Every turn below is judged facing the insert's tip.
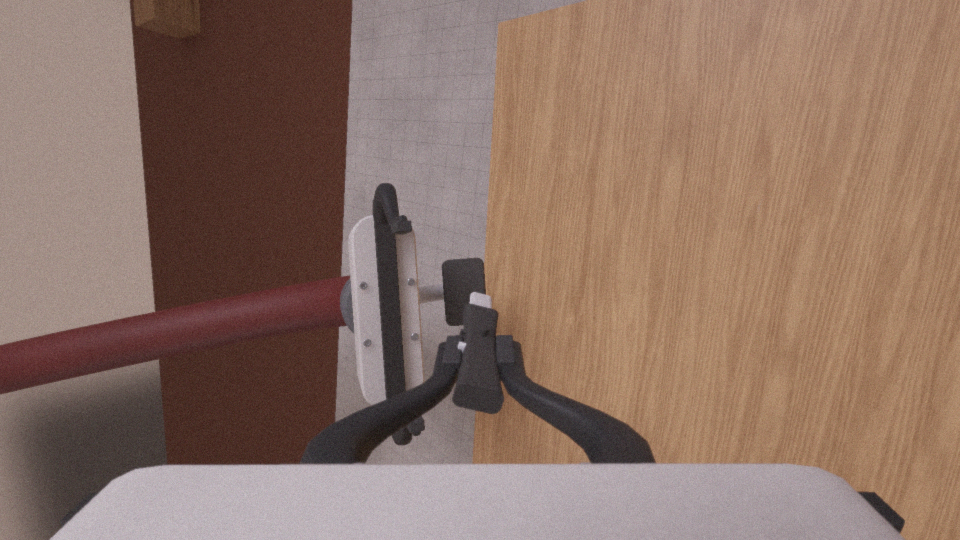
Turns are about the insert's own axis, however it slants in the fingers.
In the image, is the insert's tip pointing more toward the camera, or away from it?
Away
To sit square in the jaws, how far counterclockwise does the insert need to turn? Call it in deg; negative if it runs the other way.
-16
